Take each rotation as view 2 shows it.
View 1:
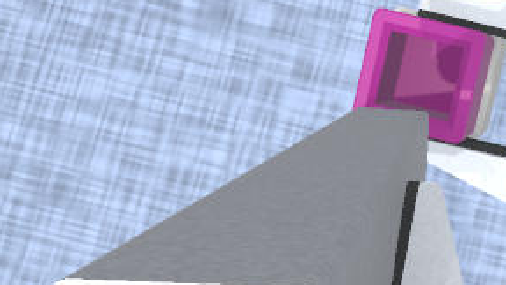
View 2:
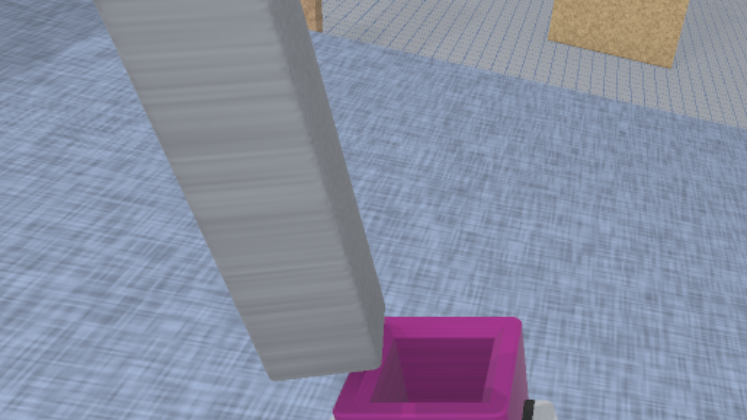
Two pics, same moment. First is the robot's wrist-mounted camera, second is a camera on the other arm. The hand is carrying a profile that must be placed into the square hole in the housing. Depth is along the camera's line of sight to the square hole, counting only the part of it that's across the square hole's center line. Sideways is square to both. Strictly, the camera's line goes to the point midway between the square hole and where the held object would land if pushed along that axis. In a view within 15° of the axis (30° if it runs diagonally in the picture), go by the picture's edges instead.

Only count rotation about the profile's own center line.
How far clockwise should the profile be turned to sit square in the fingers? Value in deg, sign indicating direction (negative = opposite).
-3

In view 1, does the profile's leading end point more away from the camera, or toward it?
away
